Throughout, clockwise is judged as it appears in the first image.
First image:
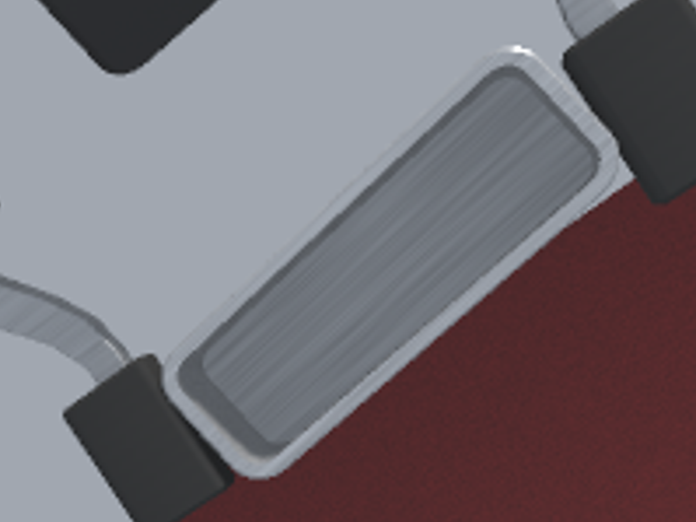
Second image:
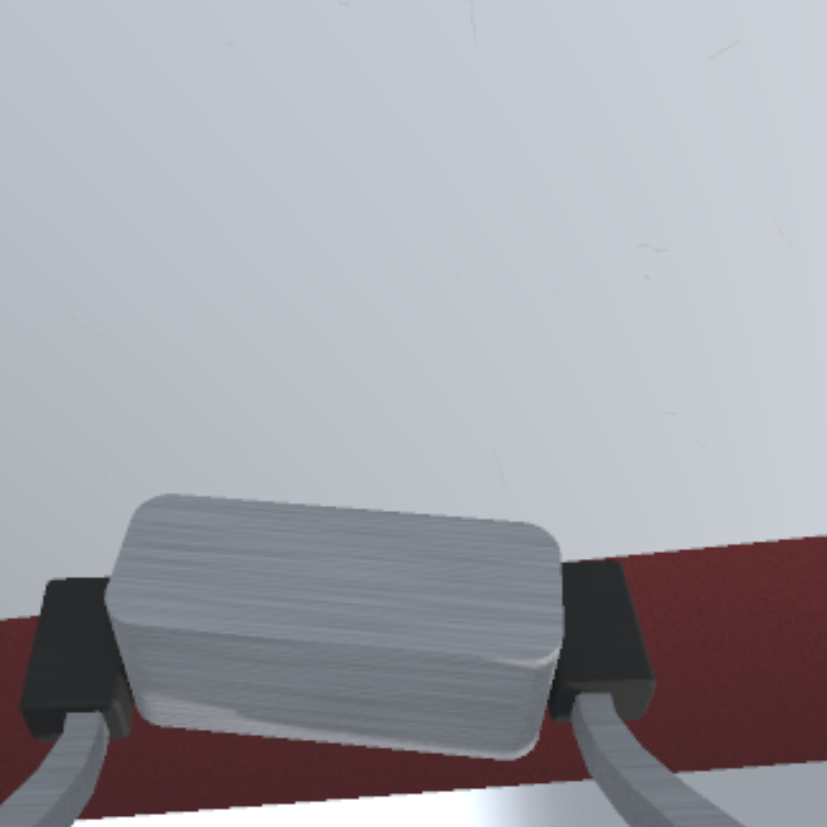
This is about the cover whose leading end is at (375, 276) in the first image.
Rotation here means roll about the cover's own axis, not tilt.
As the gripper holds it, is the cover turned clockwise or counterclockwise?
counterclockwise
